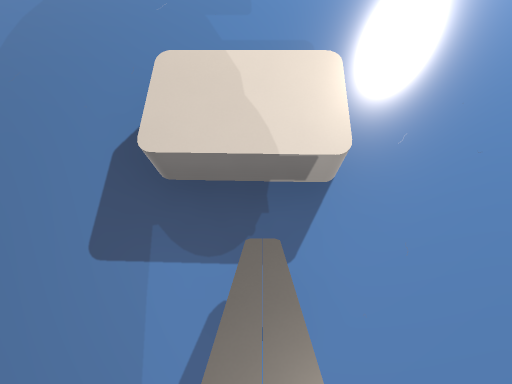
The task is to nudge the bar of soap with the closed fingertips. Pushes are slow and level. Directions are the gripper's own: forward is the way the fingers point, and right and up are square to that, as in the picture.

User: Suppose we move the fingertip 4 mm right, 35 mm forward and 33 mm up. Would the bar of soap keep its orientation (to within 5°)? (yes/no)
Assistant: no
